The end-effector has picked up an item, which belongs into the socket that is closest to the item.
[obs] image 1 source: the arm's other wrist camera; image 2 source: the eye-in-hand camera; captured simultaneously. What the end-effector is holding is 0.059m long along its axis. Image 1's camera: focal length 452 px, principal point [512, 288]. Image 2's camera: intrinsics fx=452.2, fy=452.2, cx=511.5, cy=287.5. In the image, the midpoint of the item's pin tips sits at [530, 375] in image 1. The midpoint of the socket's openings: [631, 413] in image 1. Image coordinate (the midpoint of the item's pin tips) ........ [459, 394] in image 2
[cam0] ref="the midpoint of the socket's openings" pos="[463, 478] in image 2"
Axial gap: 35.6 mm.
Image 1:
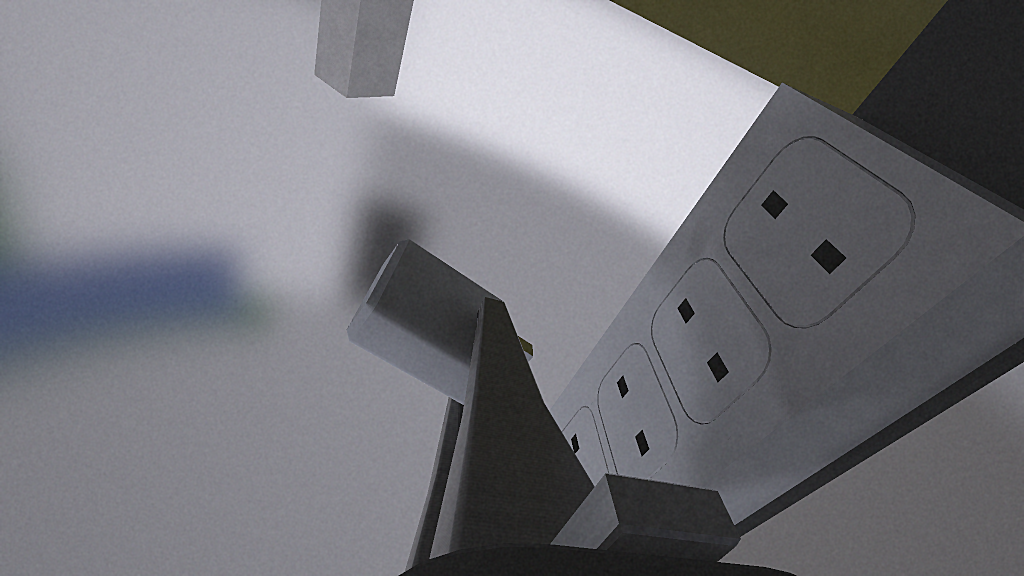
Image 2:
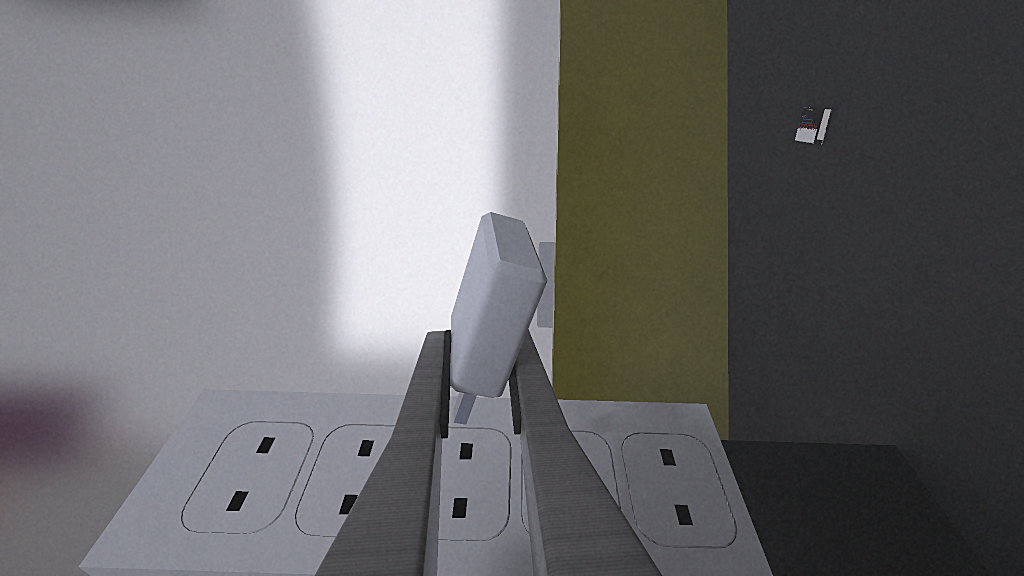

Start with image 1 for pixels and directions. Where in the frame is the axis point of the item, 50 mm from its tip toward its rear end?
[401, 296]
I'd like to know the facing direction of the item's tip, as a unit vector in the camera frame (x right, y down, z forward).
[0.79, 0.53, 0.30]
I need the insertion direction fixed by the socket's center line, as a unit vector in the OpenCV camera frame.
[0.93, 0.20, 0.31]
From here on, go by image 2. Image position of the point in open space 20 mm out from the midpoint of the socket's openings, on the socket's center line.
[460, 446]
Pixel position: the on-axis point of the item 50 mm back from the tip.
[504, 264]
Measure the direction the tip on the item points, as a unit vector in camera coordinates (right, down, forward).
[-0.31, 0.85, 0.42]
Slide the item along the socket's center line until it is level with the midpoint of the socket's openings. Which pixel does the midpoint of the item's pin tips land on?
[464, 453]
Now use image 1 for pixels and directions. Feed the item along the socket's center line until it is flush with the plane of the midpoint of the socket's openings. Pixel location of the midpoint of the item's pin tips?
[622, 390]
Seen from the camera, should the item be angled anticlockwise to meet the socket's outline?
No
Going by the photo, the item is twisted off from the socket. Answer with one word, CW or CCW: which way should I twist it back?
CW
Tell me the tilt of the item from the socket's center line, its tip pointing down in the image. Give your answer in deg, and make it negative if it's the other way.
19.9
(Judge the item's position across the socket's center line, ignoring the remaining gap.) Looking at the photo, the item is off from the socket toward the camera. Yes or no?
No
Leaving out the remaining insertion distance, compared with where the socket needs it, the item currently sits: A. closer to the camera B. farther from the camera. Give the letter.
B
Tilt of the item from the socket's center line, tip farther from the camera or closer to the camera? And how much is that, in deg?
farther, 5.8 degrees
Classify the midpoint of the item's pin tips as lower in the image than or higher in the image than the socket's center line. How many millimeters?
higher, 7.2 mm
